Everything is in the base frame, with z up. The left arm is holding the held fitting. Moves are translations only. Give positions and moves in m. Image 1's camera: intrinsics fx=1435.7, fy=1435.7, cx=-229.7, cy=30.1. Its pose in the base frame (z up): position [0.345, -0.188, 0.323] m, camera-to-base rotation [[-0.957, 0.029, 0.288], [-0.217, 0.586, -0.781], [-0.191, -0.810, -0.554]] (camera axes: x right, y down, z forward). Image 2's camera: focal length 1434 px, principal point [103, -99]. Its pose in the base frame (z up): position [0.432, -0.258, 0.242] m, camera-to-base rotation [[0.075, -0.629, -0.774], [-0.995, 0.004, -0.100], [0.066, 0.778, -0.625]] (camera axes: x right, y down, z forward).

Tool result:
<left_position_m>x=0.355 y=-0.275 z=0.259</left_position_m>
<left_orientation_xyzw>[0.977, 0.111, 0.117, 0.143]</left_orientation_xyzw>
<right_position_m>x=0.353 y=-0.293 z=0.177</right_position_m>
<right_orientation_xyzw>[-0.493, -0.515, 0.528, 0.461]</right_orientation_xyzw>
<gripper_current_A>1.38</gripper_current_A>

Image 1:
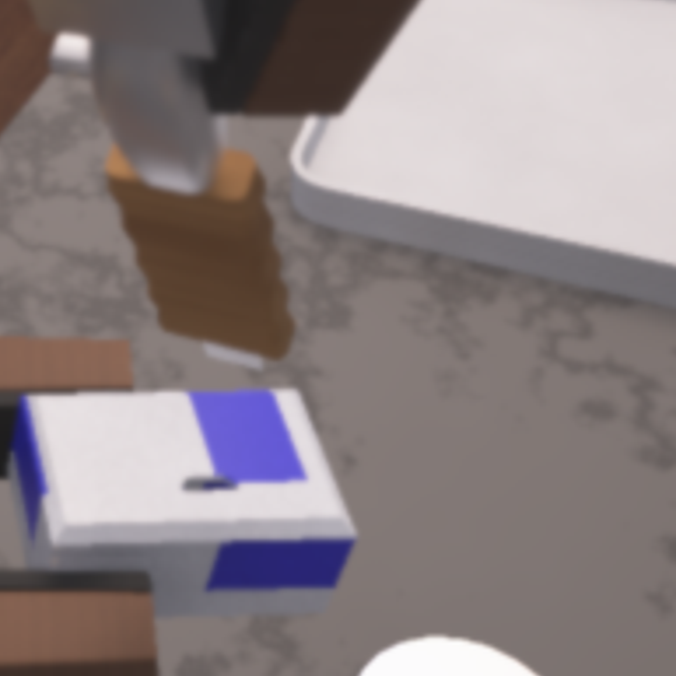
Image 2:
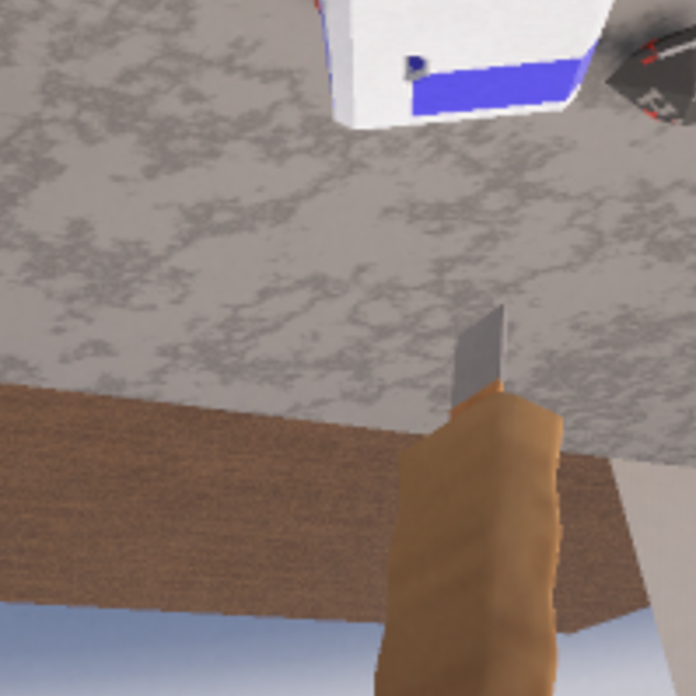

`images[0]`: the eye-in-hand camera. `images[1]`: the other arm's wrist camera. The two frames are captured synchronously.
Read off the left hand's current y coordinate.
-0.275
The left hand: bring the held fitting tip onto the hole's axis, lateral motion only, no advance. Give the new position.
x=0.354 y=-0.273 z=0.259
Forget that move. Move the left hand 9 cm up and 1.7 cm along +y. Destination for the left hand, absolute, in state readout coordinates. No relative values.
x=0.355 y=-0.258 z=0.349
